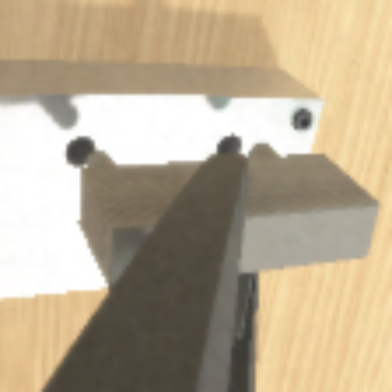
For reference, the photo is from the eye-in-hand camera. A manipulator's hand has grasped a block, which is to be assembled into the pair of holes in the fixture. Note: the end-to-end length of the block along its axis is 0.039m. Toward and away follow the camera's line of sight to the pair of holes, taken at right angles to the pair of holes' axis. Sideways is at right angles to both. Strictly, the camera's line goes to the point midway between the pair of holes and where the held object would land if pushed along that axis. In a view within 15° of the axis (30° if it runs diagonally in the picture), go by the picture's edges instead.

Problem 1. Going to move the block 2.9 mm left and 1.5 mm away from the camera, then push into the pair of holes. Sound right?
No. Swing the block's back end 4° away from the camera, pivoting on its leading end. Twist it 4° clockwise, as seen from its back end. Then make that move, and guide it straight in.

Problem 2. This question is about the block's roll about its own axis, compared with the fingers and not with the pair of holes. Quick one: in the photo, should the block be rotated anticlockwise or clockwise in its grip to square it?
It should be rotated anticlockwise in its grip.

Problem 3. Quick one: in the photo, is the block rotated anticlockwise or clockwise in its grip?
It's rotated clockwise in its grip.
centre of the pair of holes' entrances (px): [158, 150]
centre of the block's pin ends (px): [181, 157]
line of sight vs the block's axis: 32°
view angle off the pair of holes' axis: 35°
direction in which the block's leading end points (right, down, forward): [-0.51, -0.48, 0.71]
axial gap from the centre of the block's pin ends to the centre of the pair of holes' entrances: 10.2 mm
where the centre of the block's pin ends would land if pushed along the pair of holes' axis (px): [164, 137]
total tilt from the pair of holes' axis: 5°
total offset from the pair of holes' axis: 3.3 mm
